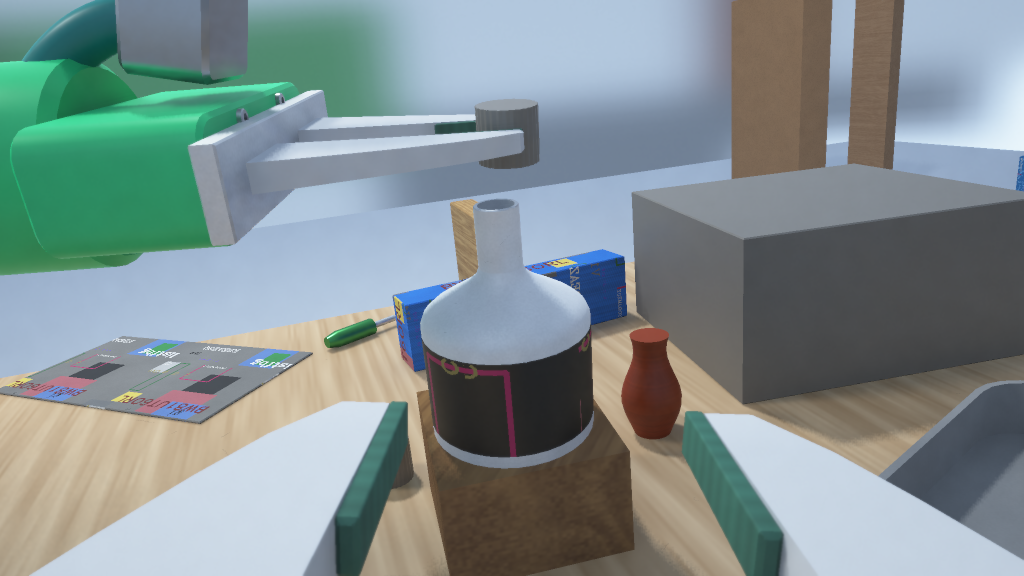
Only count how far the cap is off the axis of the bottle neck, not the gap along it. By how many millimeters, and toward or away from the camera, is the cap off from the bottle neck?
1.8 mm away from the camera.
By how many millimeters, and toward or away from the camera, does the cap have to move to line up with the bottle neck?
1.8 mm toward the camera.
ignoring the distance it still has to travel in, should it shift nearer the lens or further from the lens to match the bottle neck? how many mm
nearer the lens, 1.8 mm
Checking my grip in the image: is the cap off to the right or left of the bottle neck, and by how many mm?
Right, 4.9 mm
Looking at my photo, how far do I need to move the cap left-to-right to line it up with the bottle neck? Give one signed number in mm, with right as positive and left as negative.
-4.9 mm
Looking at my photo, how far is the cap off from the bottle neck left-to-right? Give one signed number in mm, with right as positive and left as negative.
+4.9 mm
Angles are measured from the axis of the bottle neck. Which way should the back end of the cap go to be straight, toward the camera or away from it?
Away from the camera, by 3°.
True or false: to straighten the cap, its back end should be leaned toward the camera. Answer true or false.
false
